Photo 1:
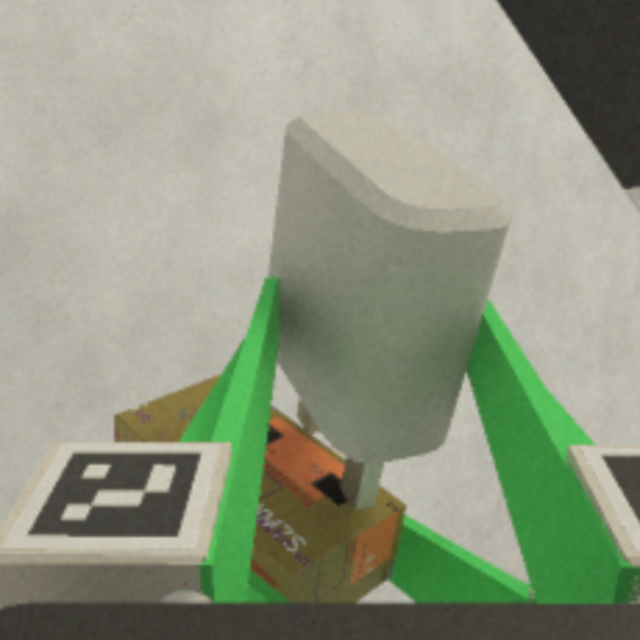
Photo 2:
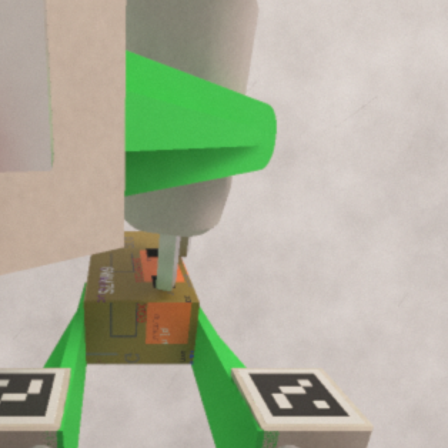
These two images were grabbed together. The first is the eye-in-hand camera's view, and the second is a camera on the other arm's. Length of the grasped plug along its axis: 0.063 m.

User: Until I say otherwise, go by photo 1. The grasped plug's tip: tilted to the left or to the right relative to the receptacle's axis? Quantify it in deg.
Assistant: 3° left

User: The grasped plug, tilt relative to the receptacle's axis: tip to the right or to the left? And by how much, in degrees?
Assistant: 3° left

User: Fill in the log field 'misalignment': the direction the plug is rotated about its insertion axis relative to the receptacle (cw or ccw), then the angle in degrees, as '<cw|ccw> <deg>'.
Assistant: cw 19

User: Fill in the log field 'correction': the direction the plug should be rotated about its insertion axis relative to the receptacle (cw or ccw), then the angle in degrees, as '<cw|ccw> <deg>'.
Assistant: ccw 19

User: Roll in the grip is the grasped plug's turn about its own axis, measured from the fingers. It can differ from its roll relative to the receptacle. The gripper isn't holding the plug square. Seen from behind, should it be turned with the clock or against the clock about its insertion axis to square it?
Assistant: It should be turned with the clock.

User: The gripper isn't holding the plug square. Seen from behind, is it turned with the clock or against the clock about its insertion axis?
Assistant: It's turned against the clock.

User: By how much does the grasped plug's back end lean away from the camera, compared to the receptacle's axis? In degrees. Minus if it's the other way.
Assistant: -2

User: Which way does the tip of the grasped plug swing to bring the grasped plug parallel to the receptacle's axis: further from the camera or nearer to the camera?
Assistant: nearer

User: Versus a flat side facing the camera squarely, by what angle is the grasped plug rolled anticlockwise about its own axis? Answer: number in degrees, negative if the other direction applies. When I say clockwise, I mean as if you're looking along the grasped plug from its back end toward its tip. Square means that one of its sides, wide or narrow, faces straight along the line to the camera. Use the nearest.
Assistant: +32
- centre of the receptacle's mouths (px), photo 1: [297, 458]
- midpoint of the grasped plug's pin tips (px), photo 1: [332, 460]
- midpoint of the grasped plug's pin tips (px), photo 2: [174, 268]
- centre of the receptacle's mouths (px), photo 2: [158, 265]
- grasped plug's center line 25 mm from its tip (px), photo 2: [183, 179]
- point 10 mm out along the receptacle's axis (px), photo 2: [160, 233]
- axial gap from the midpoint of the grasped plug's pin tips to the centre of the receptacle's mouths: 1.8 mm
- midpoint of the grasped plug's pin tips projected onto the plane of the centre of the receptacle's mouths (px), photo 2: [174, 274]
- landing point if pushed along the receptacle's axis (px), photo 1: [331, 466]
